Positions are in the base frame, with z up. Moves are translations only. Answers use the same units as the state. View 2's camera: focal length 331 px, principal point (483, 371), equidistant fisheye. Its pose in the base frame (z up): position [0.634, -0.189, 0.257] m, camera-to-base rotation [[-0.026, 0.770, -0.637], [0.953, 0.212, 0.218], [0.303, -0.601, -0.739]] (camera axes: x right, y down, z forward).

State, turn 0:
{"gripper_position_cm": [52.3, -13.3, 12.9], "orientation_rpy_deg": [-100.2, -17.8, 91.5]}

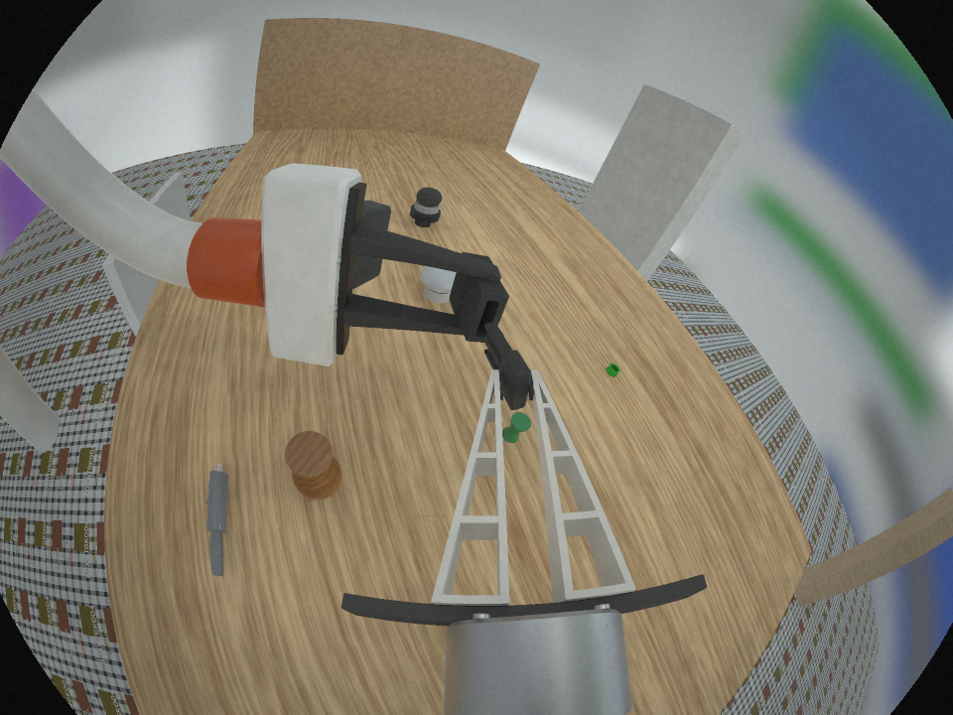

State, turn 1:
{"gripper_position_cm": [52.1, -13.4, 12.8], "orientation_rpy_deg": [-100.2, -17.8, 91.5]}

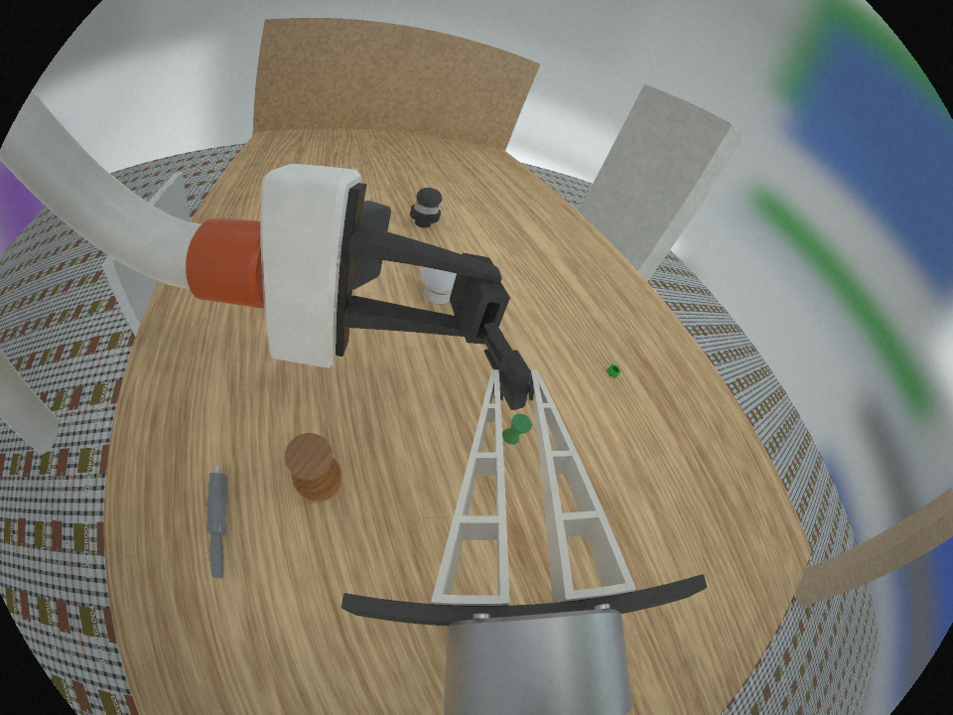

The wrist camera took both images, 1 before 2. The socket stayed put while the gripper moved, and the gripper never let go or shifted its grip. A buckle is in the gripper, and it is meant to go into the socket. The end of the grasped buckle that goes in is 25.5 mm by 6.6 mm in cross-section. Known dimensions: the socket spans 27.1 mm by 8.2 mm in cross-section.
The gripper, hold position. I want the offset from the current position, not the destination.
[0.0, 0.0, 0.0]

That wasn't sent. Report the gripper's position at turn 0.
[52.3, -13.3, 12.9]
